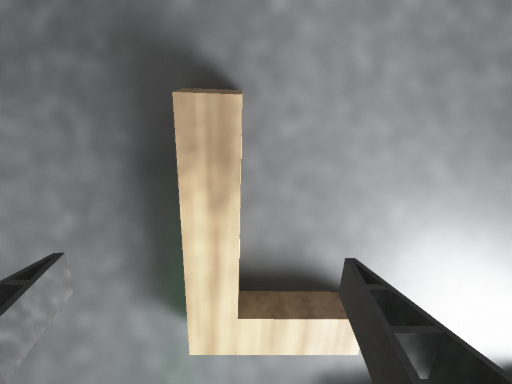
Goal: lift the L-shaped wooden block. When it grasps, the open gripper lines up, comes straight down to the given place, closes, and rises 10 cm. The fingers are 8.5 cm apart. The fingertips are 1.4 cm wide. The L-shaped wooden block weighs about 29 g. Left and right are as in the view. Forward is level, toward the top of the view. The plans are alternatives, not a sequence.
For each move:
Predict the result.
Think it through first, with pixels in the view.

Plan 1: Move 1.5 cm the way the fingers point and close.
Open fingertips: (92, 245) and (329, 249)
Their height above the table: 1.3 cm
Way in: clear.
The fingers overlap it by 0.3 cm from their tips.
Width at the pads: 1.9 cm
Once gripped, the pads press on it head-on.
Weight: about 29 g
Center of mass: (243, 267), 1.7 cm horizontally from the middle of where it's gripped
The pads can hold that.
Answer: It's held firmly, and lifts cleanly.

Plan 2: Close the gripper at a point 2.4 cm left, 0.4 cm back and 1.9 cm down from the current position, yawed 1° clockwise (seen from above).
Open fingertips: (34, 247) and (264, 253)
Their height above the table: 0.9 cm
Way in: clear.
The fingers overlap it by 0.7 cm from their tips.
Width at the pads: 1.9 cm
Once gripped, the pads press on it head-on.
Weight: about 29 g
Center of mass: (243, 267), 1.4 cm horizontally from the middle of where it's gripped
The pads can hold that.
Answer: It's held firmly, and lifts cleanly.

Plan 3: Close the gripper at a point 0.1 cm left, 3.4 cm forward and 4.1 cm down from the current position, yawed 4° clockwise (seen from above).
Open fingertips: (101, 126) and (317, 149)
Their height above the table: -1.3 cm
Way in: a finger hits the table at (328, 139).
Answer: A finger hits the table on the way in.
